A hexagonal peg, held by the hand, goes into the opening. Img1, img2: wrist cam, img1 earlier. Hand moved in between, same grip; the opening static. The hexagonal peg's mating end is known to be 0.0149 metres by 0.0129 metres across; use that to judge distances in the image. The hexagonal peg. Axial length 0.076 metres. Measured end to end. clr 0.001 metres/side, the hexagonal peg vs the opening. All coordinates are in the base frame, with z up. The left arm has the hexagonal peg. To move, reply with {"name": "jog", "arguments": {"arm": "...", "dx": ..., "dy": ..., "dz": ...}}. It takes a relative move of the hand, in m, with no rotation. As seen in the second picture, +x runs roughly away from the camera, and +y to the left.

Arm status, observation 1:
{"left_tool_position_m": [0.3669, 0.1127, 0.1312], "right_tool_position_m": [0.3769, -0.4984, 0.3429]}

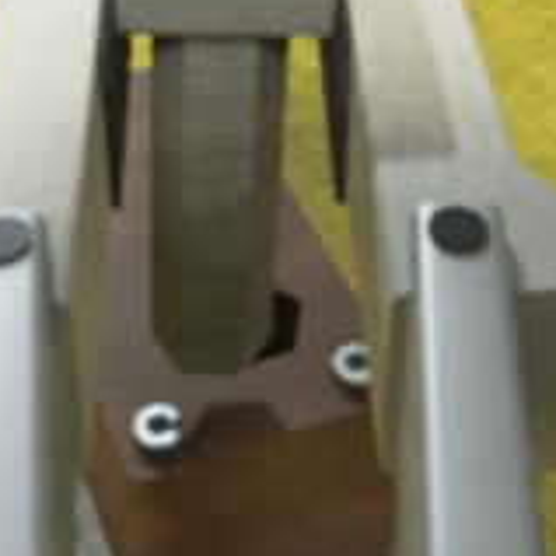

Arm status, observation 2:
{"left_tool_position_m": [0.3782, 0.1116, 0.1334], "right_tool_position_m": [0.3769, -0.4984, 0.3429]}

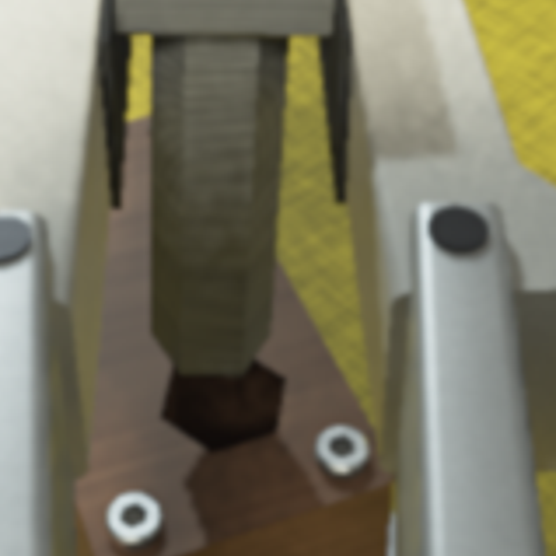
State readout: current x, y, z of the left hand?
[0.3782, 0.1116, 0.1334]

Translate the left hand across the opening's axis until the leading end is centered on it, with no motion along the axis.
{"name": "jog", "arguments": {"arm": "left", "dx": -0.0009, "dy": -0.0016, "dz": 0.0000}}

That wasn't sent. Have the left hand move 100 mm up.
{"name": "jog", "arguments": {"arm": "left", "dx": 0.0000, "dy": 0.0000, "dz": 0.1000}}
